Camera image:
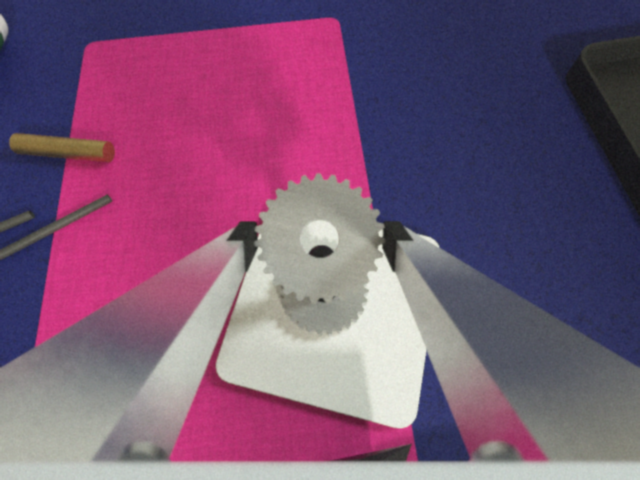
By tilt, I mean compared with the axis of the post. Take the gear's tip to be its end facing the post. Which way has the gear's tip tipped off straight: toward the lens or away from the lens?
Away from the lens, by 22°.
